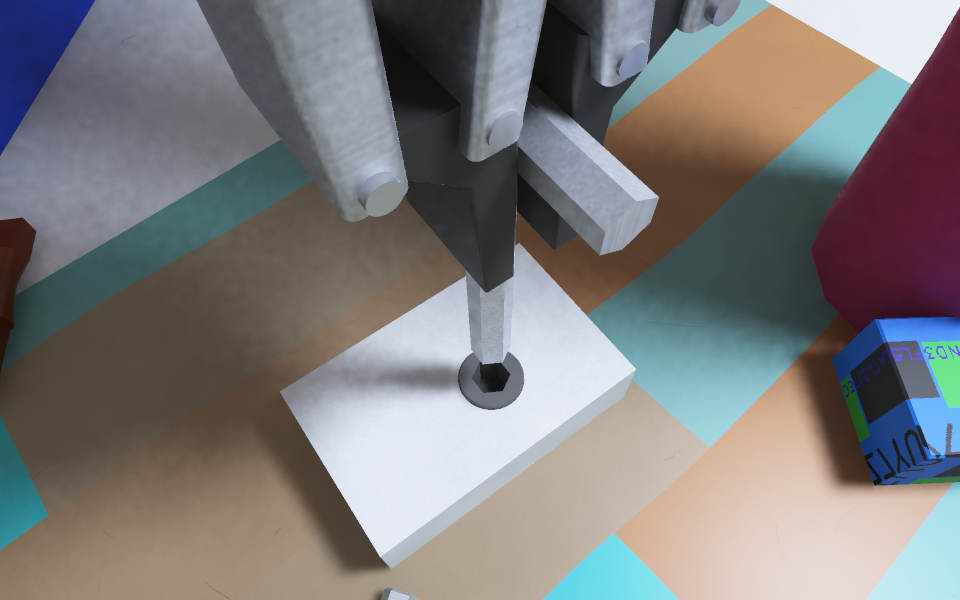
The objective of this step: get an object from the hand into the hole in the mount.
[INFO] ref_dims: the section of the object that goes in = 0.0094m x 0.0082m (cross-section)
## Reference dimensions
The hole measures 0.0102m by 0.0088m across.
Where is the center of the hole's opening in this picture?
[491, 376]
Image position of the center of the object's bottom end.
[490, 348]
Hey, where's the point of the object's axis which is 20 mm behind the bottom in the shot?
[490, 308]
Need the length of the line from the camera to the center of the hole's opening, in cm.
17.2 cm
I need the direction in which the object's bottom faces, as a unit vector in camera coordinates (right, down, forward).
[0.02, 0.50, 0.87]
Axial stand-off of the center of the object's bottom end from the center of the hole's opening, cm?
1.66 cm
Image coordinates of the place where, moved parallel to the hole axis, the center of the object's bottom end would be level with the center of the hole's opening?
[491, 376]
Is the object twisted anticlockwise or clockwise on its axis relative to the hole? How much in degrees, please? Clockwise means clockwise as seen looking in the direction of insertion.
0 degrees
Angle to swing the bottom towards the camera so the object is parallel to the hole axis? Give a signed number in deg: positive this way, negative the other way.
0
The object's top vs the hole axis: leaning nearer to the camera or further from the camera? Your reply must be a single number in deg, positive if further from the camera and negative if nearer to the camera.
0
